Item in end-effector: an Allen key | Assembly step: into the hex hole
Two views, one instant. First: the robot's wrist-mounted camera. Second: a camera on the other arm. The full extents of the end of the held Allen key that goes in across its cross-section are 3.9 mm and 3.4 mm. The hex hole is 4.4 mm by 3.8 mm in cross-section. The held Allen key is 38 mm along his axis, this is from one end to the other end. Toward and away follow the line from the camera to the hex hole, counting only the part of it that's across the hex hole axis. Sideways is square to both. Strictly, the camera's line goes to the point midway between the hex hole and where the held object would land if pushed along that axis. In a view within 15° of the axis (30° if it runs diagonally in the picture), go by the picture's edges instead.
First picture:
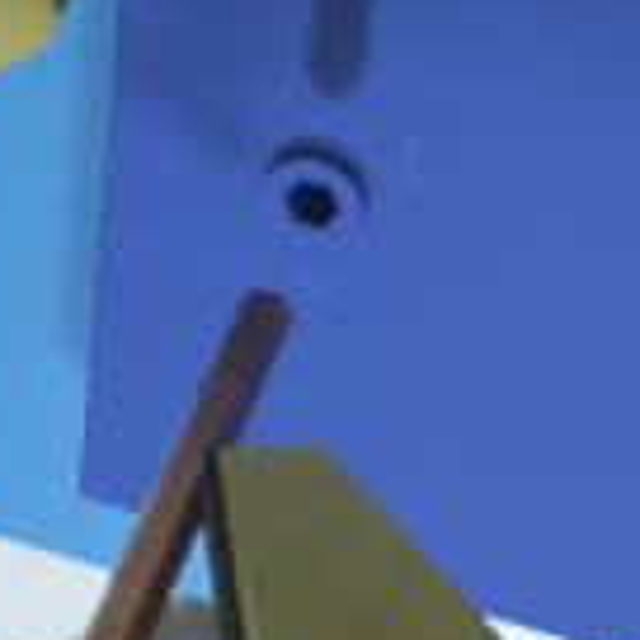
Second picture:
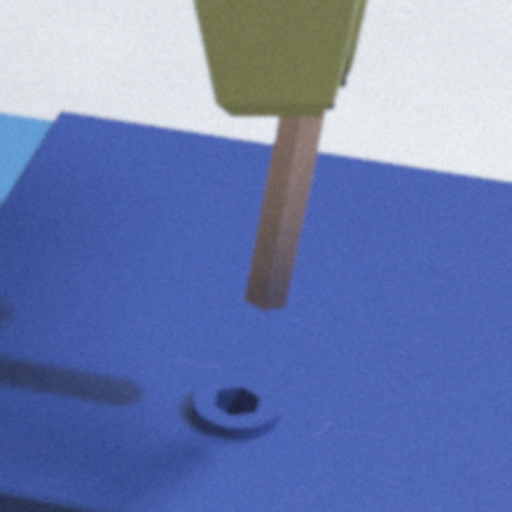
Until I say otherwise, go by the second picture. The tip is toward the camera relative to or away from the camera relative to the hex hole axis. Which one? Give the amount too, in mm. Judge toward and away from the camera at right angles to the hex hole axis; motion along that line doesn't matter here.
Toward, 0.1 mm
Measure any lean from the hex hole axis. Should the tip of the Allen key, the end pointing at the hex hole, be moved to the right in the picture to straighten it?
Yes
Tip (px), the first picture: (267, 307)
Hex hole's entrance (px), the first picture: (312, 204)
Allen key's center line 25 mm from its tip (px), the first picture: (149, 567)
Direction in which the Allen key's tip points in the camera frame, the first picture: [0.29, -0.64, 0.71]
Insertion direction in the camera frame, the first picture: [0.30, -0.58, 0.76]
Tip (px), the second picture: (265, 299)
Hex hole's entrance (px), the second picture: (236, 401)
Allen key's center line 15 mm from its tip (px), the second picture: (298, 136)
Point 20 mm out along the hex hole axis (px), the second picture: (255, 197)
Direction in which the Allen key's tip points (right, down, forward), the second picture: [-0.09, 0.75, 0.66]
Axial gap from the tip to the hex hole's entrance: 10.6 mm
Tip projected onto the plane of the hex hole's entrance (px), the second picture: (255, 403)
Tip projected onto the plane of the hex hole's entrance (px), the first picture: (311, 223)
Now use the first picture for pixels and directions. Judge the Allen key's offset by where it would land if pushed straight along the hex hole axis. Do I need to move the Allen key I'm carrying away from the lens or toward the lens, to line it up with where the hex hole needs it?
I need to move it toward the lens.
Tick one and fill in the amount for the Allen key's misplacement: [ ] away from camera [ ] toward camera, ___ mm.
Away from camera, 1.5 mm
